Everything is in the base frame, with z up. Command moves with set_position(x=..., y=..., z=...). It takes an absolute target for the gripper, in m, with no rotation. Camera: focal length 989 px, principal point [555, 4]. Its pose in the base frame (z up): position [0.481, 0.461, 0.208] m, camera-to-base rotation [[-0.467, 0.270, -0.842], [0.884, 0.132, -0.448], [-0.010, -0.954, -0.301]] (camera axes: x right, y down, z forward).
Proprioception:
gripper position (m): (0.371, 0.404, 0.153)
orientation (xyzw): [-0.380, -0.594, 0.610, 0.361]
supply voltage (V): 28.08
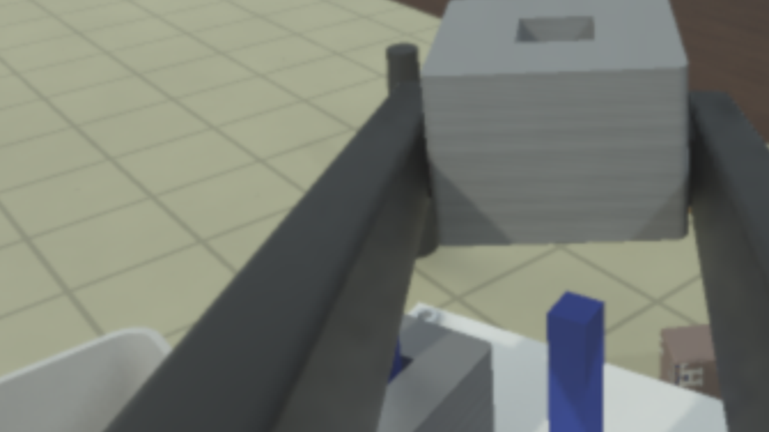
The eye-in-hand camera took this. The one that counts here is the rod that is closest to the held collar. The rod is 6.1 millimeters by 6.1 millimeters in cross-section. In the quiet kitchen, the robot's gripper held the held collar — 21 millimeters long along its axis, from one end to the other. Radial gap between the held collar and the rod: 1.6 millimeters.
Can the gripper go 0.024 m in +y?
set_position(x=0.371, y=0.428, z=0.153)

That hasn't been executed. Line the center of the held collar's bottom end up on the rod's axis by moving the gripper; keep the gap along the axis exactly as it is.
set_position(x=0.363, y=0.402, z=0.153)
